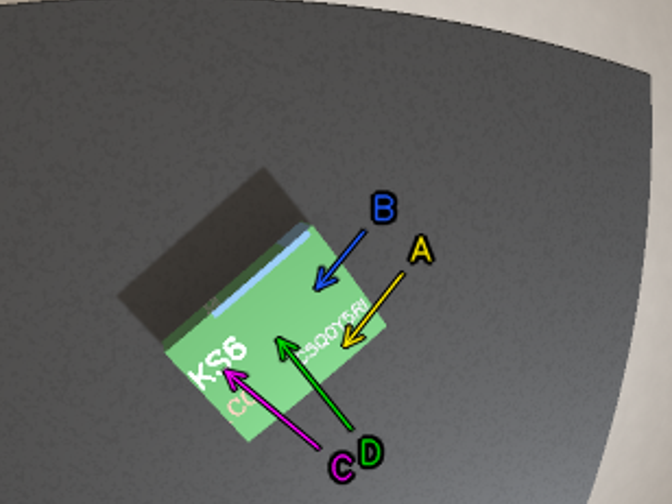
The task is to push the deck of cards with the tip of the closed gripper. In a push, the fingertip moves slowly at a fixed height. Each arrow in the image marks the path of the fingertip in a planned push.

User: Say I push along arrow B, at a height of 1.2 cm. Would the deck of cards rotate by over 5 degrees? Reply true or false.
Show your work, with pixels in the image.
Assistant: The push goes from (363, 231) to (317, 287).
In the image, it goes mostly down.
The center of mass is at (276, 333).
The push's line passes through the center of mass.
Pushing down, through the center of mass, slides it with almost no turn.
Answer: false
